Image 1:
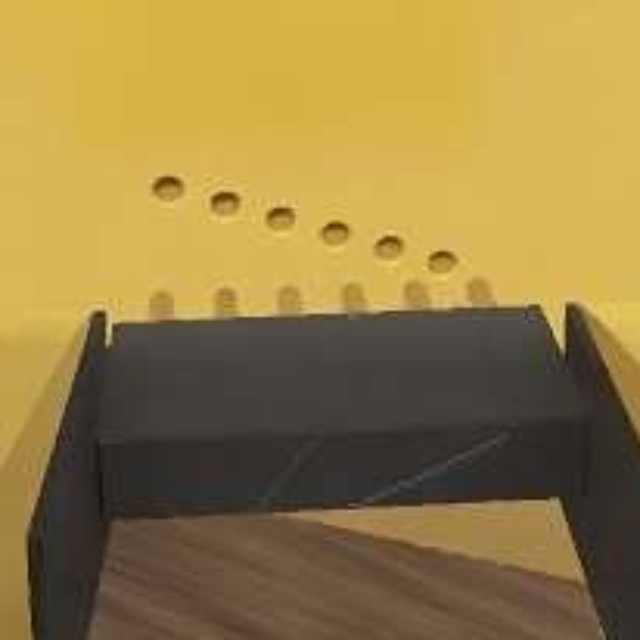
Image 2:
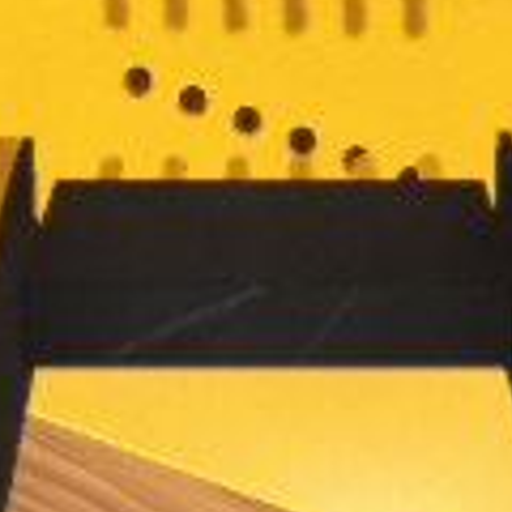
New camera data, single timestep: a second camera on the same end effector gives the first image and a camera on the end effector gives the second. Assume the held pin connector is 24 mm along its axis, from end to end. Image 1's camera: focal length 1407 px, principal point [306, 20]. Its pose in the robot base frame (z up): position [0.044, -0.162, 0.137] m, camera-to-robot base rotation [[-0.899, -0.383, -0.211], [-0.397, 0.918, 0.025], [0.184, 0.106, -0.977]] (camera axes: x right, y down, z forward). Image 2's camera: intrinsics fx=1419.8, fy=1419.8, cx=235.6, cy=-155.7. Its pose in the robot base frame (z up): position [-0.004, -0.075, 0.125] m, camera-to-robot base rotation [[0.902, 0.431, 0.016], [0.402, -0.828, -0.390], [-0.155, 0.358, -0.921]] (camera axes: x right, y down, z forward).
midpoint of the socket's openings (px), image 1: [308, 228]
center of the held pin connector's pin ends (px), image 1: [320, 295]
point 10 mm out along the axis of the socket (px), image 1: [319, 293]
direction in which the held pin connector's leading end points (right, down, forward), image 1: [-0.06, -0.27, 0.96]
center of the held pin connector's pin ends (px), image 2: [269, 166]
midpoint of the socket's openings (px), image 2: [274, 130]
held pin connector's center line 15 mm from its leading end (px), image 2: [268, 257]
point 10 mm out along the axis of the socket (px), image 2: [270, 166]
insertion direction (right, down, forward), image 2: [0.06, -0.09, 0.99]
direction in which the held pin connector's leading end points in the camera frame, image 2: [0.03, -0.20, 0.98]
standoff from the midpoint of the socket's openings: 10.2 mm
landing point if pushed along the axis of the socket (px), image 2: [273, 129]
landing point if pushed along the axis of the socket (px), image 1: [309, 229]
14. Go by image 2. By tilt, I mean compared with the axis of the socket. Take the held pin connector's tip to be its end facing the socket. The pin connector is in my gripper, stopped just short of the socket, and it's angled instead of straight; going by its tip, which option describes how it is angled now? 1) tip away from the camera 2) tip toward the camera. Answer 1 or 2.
2
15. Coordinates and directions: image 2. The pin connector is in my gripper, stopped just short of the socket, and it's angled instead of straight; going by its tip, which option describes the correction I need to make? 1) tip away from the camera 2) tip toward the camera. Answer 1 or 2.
1
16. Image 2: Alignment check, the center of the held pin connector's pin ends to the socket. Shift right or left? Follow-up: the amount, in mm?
0.1 mm right
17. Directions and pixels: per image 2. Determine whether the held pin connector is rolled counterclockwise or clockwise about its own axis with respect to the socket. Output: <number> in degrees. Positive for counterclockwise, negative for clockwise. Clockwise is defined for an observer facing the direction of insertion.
20.3
